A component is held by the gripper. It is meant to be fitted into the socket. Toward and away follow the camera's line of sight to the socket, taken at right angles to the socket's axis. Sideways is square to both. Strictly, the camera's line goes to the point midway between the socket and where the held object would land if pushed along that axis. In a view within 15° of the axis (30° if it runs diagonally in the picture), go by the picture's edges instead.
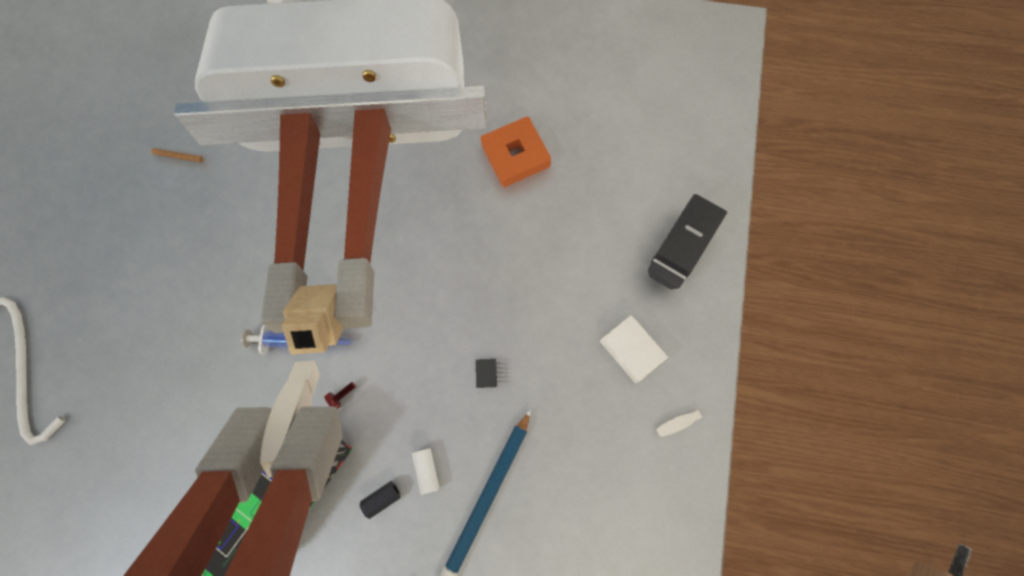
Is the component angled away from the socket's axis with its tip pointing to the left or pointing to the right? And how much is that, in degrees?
6° left
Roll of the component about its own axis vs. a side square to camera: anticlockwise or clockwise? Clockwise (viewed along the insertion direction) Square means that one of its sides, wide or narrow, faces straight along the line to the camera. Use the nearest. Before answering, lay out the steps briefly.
Across its tip, its midline runs from (297, 369) to (317, 367)
Square to the camera, that would run from (297, 365) to (317, 370)
So it's rolled about 29° anticlockwise
So: Anticlockwise
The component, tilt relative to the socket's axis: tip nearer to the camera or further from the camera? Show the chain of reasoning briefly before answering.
If it were straight, the component would be seen about 40° from end-on
It's seen about 45° from end-on
Its rear end leans 45 - 40 = 5° further from the camera, so its tip points nearer to the camera
So: Nearer
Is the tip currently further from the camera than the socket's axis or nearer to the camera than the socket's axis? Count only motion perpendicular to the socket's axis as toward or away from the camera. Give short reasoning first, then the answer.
Tip at (307, 368), socket at (303, 339)
Gap along the axis ≈ 9.9 mm
Pushed straight in, it lands at (317, 349)
Its miss has a component of 2.7 px further from the camera
Scale that way ≈ 2.67 px/mm
Offset = 2.7 / 2.67 = 1.0 mm
So: Further
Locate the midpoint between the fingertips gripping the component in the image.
(290, 423)
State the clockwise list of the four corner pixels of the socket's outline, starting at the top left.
(290, 331), (311, 330), (315, 347), (295, 348)
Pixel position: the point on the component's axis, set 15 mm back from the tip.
(294, 406)
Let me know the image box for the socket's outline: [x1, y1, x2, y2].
[290, 330, 315, 348]
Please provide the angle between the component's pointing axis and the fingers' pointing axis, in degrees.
9
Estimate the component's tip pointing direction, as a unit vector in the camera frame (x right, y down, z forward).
[-0.08, -0.57, 0.82]
